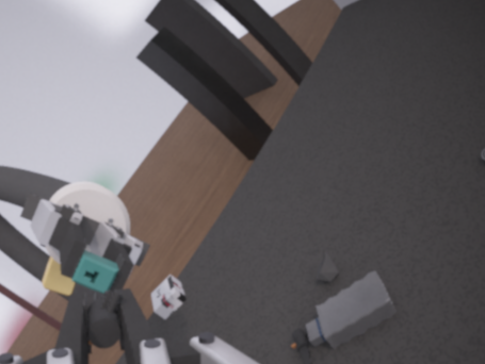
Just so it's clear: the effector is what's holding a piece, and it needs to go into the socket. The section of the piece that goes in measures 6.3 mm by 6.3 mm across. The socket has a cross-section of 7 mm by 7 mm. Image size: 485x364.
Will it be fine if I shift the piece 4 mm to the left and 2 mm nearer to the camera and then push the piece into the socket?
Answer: No. Swing the piece's back end 2° further from the camera, pivoting on its leading end. Roll it 3° clockwise, as seen from its back end. Then make that move, and slide it straight in.
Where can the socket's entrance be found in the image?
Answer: [90, 276]
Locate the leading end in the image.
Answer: [100, 295]
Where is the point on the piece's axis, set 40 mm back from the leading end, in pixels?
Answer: [103, 326]
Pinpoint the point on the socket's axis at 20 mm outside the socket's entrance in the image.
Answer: [91, 287]
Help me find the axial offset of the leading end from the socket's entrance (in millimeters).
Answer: 26 mm
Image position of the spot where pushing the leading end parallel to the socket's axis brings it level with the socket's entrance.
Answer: [99, 279]
